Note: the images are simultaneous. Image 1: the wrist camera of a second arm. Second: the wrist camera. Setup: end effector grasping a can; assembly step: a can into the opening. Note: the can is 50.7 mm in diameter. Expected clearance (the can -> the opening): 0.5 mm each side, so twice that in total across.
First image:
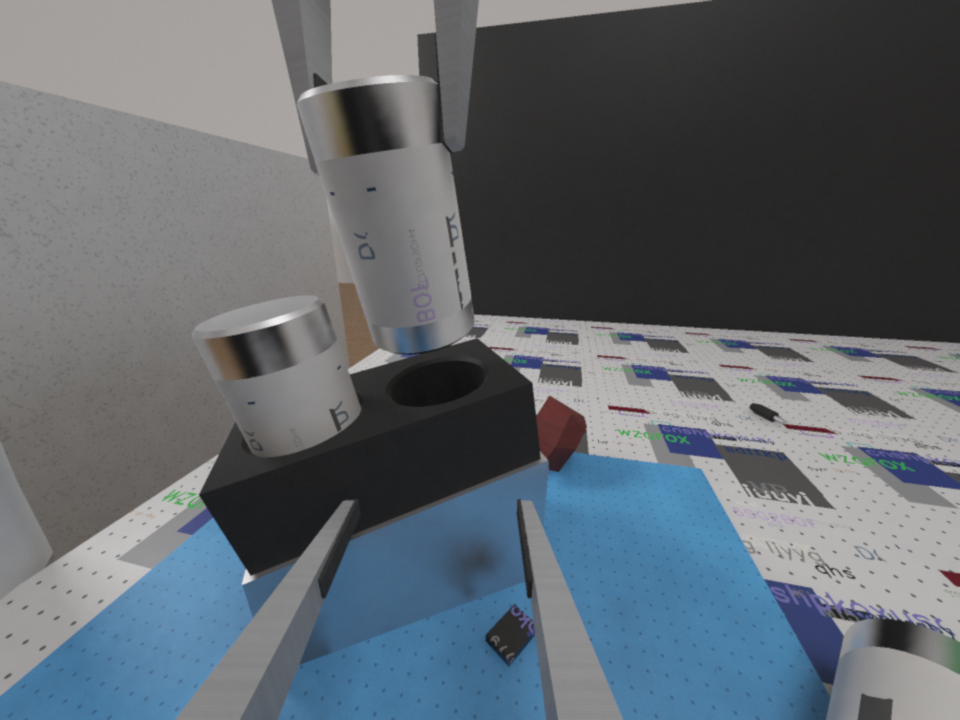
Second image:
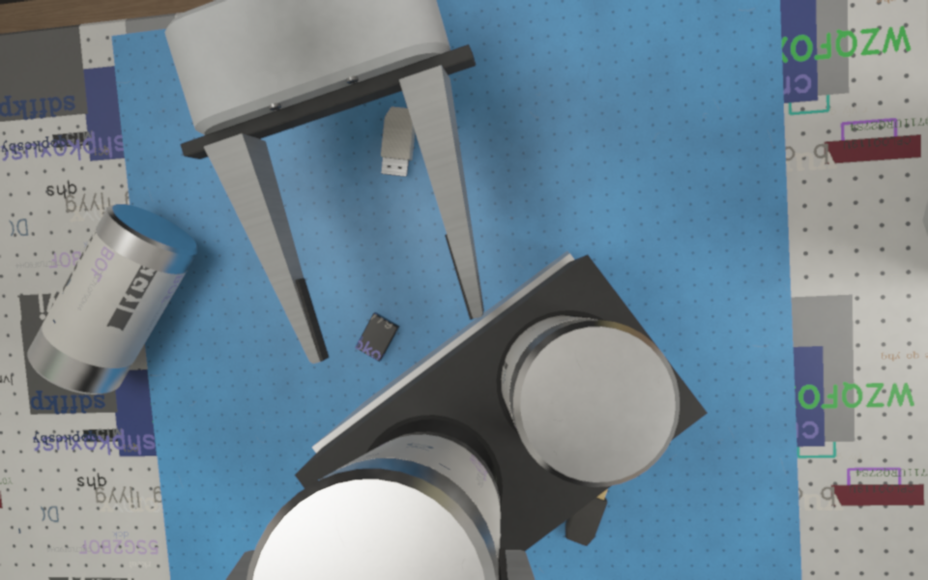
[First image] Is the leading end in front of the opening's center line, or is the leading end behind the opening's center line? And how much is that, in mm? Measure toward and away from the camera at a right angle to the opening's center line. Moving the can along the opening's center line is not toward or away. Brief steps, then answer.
The first image: leading end at (424, 330), opening at (437, 378)
The second image: leading end at (425, 507), opening at (429, 487)
Let g be the gap along the axis, d the offset away from the first image's camera, and s the offset to the right in the first image
s ≈ -0.6 mm
In the first image it looks 24.7 mm out along the axis: 0.9 g + 0.43 d = 24.7
In the second image it looks 6.4 mm out along the axis: 0.27 g + 0.75 d + 0.6 s = 6.4
Solving: g = 27.9 mm, d = -1.0 mm
So: In front, 1.0 mm
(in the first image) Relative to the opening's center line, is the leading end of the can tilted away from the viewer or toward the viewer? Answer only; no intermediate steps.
Away
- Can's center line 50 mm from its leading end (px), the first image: (400, 226)
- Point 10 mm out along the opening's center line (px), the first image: (433, 361)
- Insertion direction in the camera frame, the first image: [0.15, 0.90, 0.41]
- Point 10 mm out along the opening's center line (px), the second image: (428, 495)
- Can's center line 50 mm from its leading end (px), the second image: (403, 543)
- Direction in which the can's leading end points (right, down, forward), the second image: [0.06, 0.13, 0.99]
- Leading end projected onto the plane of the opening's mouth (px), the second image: (430, 484)
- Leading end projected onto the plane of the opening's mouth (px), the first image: (436, 379)
